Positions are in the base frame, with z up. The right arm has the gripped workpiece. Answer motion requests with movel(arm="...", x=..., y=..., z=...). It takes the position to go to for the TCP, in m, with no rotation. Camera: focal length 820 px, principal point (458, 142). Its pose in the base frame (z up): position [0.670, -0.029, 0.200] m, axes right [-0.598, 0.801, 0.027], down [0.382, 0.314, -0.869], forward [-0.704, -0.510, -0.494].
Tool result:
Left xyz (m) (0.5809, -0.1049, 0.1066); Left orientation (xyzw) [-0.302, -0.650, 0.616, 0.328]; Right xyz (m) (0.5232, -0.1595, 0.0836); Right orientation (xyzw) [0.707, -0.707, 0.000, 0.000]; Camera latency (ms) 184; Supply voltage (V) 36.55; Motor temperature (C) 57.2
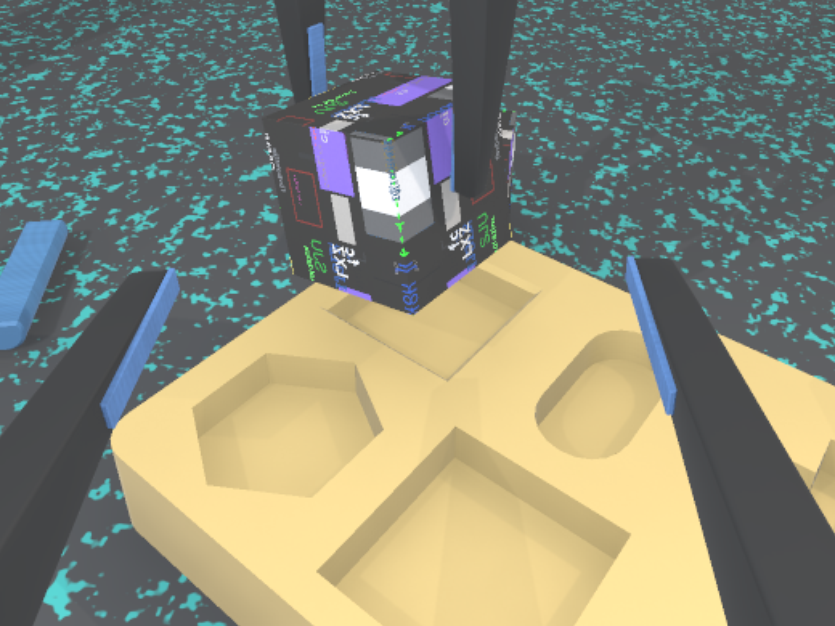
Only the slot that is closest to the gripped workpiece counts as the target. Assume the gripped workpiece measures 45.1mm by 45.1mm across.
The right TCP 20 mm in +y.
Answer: movel(arm="right", x=0.5232, y=-0.1395, z=0.0836)
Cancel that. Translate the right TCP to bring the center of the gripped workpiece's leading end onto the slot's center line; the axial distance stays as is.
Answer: movel(arm="right", x=0.5099, y=-0.1590, z=0.0836)
